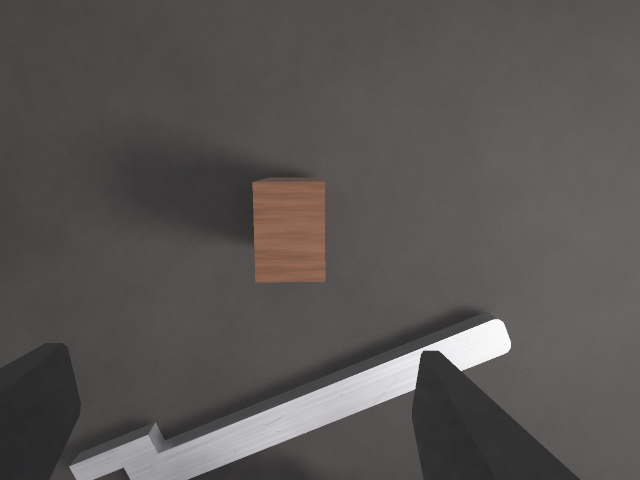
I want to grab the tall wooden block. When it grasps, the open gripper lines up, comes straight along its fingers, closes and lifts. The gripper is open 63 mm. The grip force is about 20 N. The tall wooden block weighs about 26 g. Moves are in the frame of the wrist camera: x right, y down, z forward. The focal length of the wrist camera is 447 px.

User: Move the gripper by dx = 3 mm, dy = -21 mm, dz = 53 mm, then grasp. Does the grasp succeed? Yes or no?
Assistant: No

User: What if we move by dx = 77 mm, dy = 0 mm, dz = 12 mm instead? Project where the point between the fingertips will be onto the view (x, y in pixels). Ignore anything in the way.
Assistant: (620, 361)

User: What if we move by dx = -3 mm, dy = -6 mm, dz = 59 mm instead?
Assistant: (267, 302)

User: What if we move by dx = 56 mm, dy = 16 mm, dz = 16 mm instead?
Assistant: (513, 426)
